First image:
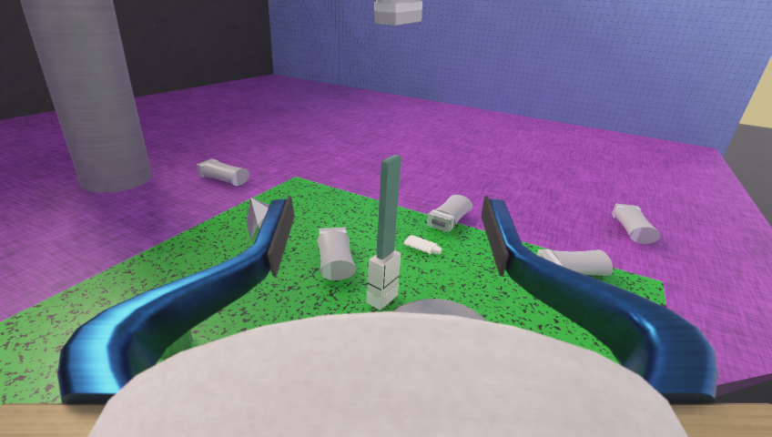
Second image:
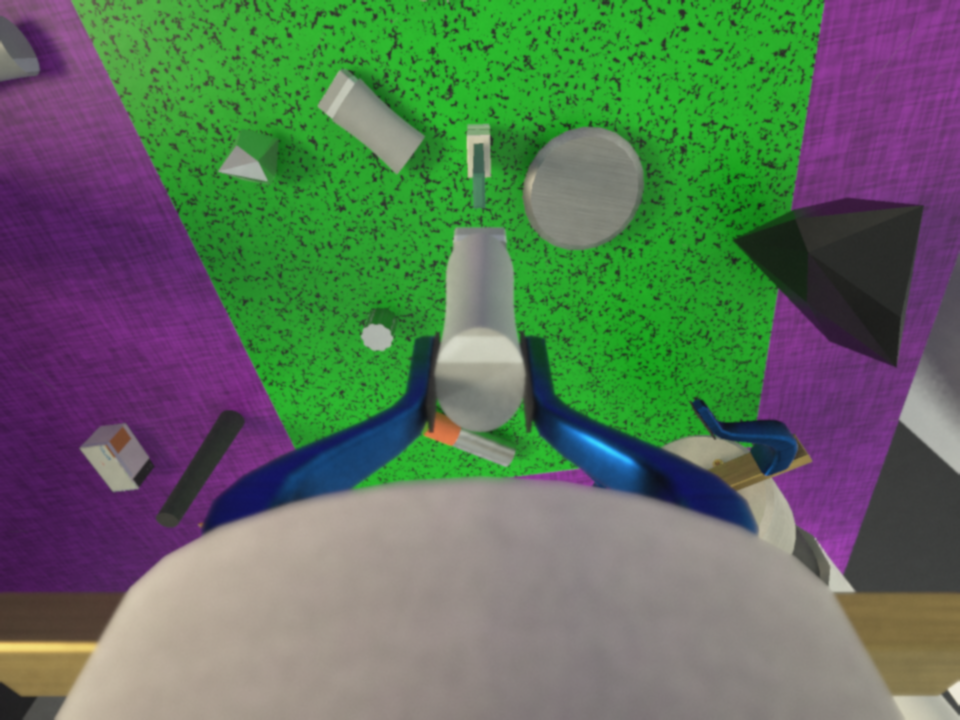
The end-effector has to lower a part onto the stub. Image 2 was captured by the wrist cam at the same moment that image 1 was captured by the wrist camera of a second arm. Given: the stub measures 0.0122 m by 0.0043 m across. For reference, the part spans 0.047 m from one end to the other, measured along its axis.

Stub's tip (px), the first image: (391, 157)
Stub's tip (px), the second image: (479, 191)
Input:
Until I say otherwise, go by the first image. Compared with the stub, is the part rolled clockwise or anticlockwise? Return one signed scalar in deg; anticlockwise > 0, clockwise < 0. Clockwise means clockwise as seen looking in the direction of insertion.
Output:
-1
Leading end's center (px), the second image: (480, 264)
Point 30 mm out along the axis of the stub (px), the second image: (479, 217)
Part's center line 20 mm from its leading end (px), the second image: (480, 305)
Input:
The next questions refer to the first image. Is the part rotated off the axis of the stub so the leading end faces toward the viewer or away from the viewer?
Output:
Away
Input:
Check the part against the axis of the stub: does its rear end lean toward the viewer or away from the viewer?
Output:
Toward
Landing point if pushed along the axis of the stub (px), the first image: (389, 158)
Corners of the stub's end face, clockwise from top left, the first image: (384, 159), (395, 154), (398, 155), (387, 160)
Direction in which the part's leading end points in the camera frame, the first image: [-0.01, 0.85, 0.53]
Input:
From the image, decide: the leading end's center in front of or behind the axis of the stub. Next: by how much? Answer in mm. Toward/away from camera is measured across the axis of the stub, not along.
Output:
1.5 mm in front
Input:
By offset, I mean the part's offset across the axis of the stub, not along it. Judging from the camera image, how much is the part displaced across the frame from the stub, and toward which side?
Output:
1.0 mm toward the left
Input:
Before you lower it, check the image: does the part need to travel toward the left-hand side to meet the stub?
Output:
No
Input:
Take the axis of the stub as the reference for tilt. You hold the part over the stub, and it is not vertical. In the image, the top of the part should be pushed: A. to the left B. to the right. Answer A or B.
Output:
B
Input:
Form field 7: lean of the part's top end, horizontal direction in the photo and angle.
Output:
Left, 3°
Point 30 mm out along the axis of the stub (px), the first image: (395, 99)
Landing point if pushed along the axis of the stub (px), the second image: (479, 197)
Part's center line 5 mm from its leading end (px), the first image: (398, 9)
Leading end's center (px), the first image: (398, 22)
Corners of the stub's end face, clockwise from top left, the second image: (475, 177), (481, 177), (482, 206), (476, 206)
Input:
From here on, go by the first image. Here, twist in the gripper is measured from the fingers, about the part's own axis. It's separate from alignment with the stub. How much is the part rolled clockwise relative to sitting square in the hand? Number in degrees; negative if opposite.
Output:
0
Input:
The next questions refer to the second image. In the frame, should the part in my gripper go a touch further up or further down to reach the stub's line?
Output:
up
